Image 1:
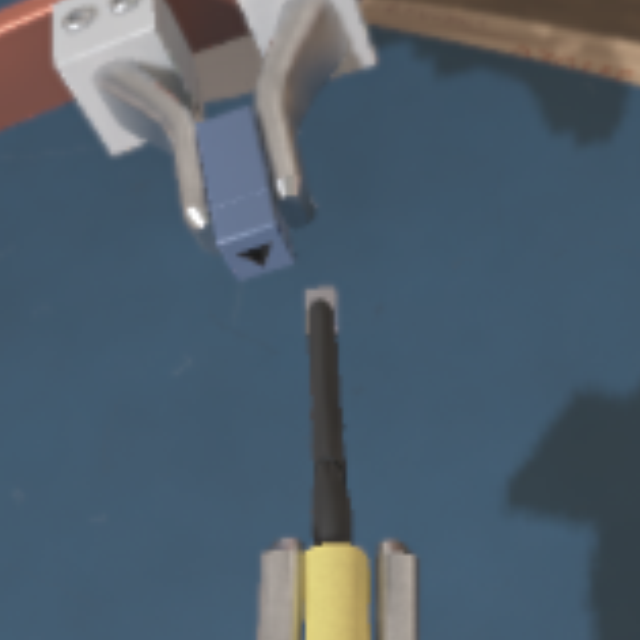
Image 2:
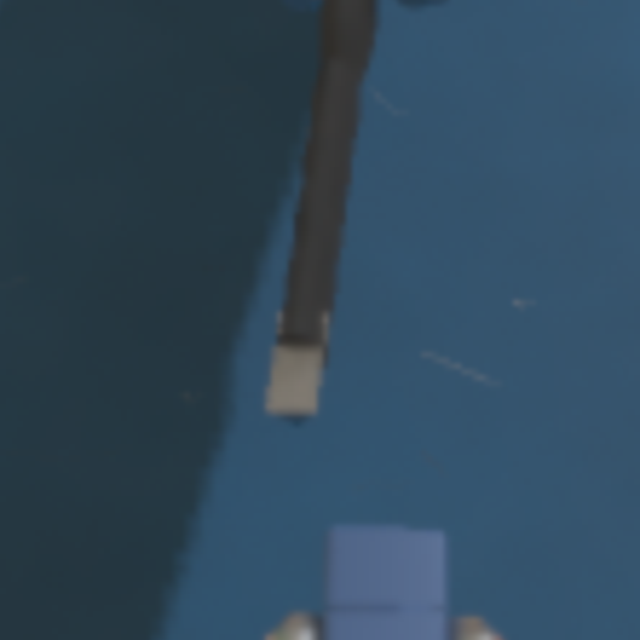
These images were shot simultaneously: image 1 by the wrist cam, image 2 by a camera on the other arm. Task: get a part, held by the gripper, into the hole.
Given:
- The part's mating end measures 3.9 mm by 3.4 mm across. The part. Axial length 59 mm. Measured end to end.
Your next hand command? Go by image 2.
Swing the part's tail end 5° left and 12° away from the camera, pivoting on its leading end. Turn it 9° counterclockwise, as seen from its tail end. Move the part 7.4 mm right and 1.1 mm away from the camera. Then push it straight in.

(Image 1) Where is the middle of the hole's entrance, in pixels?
(257, 254)

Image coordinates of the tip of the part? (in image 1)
(320, 294)

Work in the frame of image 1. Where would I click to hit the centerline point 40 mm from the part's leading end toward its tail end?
(333, 551)

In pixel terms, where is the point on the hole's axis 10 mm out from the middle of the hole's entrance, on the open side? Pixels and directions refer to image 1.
(269, 311)

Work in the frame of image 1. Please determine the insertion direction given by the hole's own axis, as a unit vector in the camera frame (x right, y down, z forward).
[-0.20, -0.90, 0.39]

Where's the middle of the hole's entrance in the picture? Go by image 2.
(385, 553)

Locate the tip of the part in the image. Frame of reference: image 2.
(293, 417)

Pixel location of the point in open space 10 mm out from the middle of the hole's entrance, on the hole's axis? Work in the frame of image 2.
(387, 437)

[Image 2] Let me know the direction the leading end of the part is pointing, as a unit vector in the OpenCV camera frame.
[-0.12, 0.98, -0.15]

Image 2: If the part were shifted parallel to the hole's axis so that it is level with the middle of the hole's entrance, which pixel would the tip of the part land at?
(287, 544)

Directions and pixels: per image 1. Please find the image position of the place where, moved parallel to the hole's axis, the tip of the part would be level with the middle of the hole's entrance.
(306, 231)

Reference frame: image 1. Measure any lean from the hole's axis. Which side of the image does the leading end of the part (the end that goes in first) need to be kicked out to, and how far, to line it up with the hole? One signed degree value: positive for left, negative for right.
7°

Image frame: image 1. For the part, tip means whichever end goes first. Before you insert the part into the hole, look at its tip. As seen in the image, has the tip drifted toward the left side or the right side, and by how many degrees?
The right side, 7 degrees
